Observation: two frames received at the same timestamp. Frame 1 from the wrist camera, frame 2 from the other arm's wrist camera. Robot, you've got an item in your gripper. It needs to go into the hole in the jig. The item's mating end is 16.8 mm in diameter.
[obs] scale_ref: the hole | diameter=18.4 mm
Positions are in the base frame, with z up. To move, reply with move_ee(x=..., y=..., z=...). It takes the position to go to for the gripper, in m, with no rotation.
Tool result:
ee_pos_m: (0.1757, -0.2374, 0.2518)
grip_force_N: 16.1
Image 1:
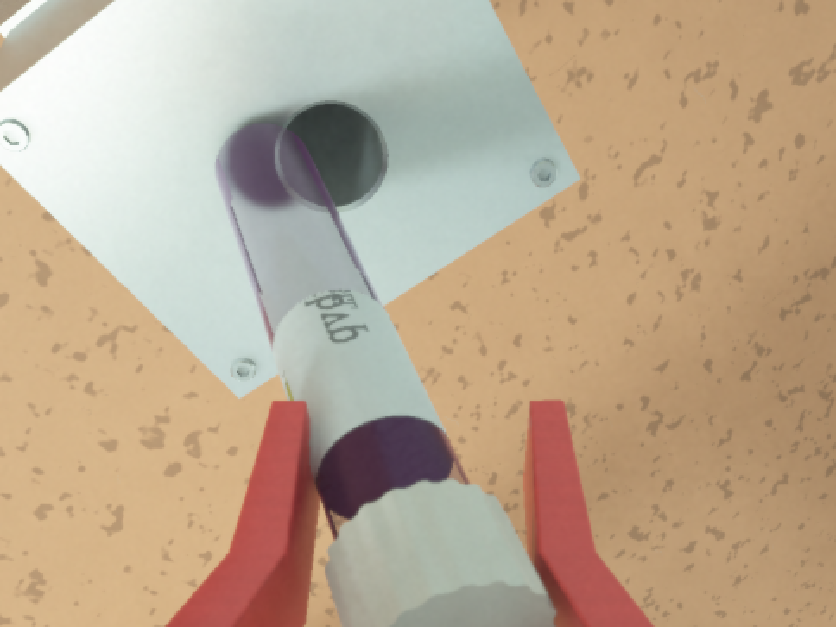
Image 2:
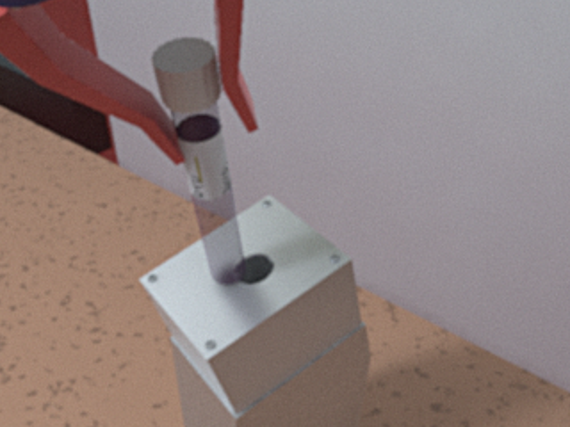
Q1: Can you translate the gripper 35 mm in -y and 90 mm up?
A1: move_ee(x=0.1757, y=-0.2724, z=0.3418)
